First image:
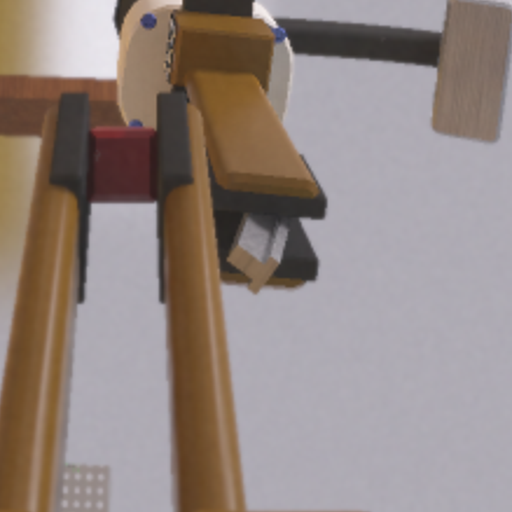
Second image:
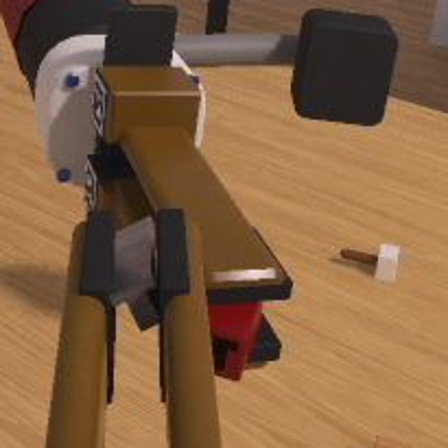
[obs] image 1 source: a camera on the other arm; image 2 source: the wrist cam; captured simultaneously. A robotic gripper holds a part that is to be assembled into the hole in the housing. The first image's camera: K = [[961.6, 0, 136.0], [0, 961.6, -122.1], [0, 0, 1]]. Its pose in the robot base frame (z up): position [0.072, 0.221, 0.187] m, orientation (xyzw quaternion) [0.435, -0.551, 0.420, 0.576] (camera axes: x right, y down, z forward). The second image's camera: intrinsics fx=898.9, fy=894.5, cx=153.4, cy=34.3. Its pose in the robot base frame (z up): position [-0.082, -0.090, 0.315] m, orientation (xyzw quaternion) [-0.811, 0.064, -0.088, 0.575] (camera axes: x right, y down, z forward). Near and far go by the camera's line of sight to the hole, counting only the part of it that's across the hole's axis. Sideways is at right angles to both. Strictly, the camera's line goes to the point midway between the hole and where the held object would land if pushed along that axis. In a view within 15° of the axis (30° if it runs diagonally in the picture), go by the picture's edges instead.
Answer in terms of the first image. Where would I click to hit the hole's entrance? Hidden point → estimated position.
(124, 159)
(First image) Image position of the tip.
(250, 265)
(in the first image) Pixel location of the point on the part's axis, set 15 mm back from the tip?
(260, 233)
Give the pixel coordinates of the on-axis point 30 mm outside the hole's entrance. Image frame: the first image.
(125, 153)
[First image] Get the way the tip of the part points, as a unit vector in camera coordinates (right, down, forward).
[-0.26, 0.04, -0.97]
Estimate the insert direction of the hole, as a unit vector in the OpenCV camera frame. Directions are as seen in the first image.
[0.00, -0.24, -0.97]
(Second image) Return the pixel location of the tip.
(141, 241)
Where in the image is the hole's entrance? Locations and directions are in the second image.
(216, 353)
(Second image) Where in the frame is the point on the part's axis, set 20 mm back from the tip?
(141, 271)
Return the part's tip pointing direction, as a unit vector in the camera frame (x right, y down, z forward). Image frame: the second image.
[-0.01, -0.06, 1.00]
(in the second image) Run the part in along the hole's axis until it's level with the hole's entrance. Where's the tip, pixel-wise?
(144, 236)
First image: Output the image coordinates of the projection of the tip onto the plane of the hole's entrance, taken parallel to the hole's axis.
(251, 267)
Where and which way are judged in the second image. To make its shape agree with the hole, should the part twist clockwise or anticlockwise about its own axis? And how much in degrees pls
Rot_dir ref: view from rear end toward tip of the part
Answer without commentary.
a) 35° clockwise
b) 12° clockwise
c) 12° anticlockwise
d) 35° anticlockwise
a
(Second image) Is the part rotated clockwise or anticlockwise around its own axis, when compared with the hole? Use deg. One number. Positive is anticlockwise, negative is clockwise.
35
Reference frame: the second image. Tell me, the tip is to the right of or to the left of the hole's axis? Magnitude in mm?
25 mm left
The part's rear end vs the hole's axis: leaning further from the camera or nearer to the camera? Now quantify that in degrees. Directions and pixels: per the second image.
19° nearer
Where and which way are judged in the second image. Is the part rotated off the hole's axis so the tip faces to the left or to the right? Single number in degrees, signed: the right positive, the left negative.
-11
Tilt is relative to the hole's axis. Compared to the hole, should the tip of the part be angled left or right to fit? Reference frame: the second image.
Right.
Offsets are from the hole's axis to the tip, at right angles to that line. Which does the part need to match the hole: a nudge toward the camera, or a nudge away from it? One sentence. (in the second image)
It needs a nudge away from the camera.
